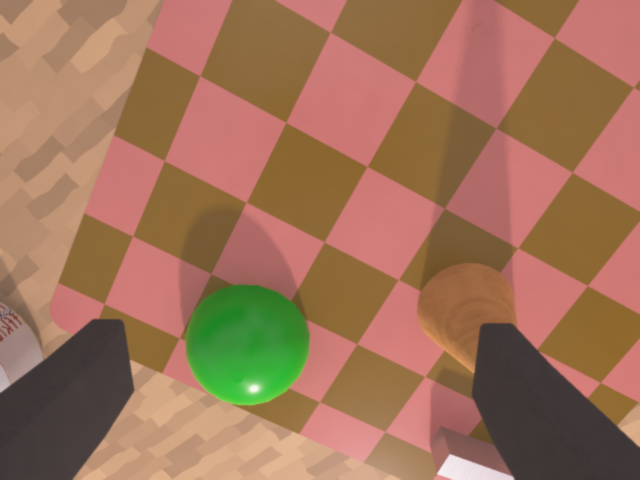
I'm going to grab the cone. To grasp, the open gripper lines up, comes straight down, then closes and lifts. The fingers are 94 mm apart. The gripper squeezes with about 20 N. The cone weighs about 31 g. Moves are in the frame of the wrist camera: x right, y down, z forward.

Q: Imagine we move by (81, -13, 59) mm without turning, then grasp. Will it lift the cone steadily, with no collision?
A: No.

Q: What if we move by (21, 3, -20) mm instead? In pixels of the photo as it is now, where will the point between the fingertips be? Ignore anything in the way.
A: (388, 393)
